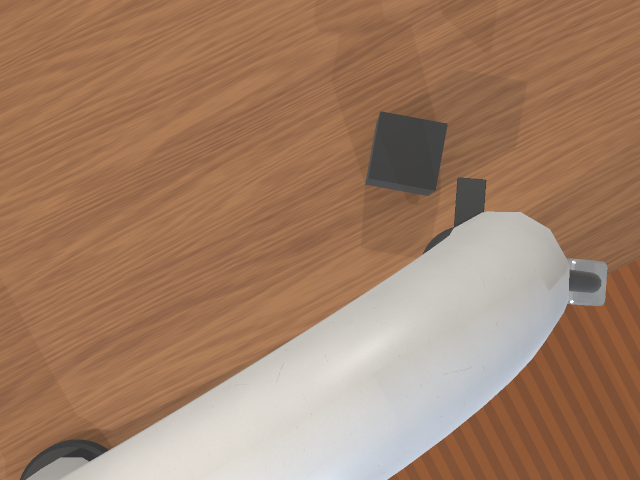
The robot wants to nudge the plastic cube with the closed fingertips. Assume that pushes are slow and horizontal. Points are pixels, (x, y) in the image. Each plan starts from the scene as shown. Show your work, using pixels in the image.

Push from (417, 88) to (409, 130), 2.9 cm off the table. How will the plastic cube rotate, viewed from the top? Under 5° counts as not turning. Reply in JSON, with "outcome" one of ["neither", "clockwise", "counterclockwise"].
Center of mass: (405, 155)
The line of the push goes through the center of mass.
That leaves almost no lever to turn it.
Answer: {"outcome": "neither"}

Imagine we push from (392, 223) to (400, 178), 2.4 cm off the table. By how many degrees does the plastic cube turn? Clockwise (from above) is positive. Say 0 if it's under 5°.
Center of mass: (405, 155)
The line of the push goes through the center of mass.
That leaves almost no lever to turn it.
Answer: 0
